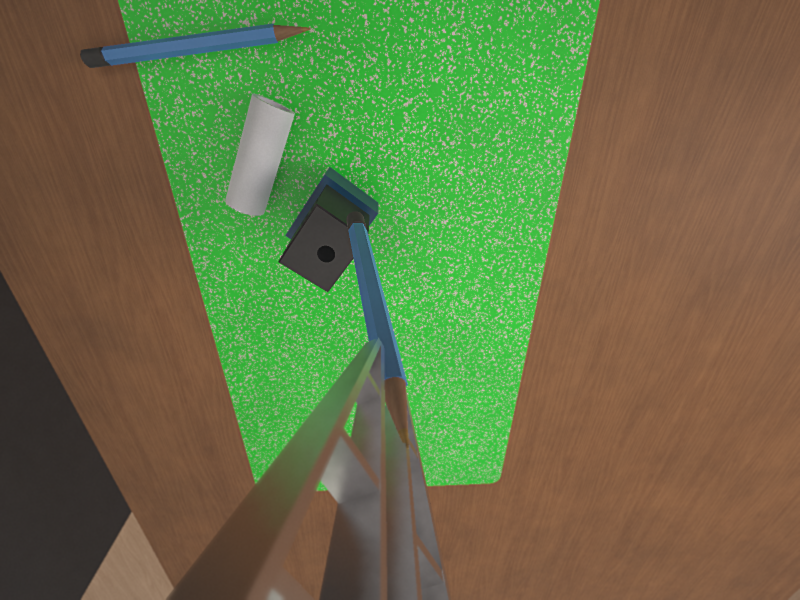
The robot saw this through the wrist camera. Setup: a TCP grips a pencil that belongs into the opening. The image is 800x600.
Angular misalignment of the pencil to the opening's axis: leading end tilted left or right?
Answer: Left
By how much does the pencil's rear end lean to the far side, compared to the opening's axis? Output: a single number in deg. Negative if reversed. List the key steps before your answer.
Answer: Leading end at (355, 218)
50 mm back along its center line: (368, 280)
If it were straight, that would be at (348, 261)
The difference has a component of 14.5 px to the far side
At about 2.61 px/mm, that's 14.5 / 2.61 = 5.6 mm
Its rear end leans asin(5.6 / 50) = 6° that way, so its leading end points to the near side
Final answer: 6
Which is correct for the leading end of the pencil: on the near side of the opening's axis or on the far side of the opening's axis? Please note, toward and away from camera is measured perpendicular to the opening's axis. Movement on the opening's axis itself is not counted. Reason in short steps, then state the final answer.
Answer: Leading end at (355, 218), opening at (326, 254)
Gap along the axis ≈ 1.8 mm
Pushed straight in, it lands at (355, 217)
Its miss has a component of 43.0 px to the near side
Scale that way ≈ 2.0 px/mm
Offset = 43.0 / 2.0 = 21.5 mm
Final answer: Near side
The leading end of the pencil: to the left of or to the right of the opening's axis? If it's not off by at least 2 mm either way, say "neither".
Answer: Right
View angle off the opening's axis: 23 degrees
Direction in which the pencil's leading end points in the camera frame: [-0.18, -0.61, 0.77]
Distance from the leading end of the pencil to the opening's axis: 23.3 mm
